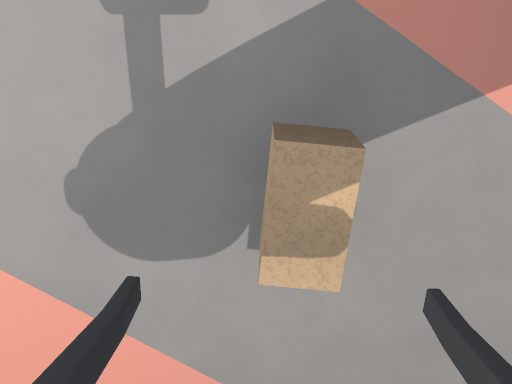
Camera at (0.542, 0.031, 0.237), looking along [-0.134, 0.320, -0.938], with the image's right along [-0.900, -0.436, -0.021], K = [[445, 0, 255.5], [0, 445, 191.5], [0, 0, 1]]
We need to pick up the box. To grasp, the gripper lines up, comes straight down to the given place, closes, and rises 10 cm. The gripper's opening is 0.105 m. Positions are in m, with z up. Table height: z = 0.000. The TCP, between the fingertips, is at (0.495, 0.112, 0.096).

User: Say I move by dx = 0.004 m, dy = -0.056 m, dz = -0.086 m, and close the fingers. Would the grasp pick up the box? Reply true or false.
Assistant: false

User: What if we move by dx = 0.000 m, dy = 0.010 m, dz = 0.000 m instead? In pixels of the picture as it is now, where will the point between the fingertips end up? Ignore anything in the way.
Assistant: (270, 315)

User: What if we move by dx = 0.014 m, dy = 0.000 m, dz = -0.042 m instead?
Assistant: (250, 230)

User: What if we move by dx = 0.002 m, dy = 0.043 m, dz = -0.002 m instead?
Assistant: (230, 371)
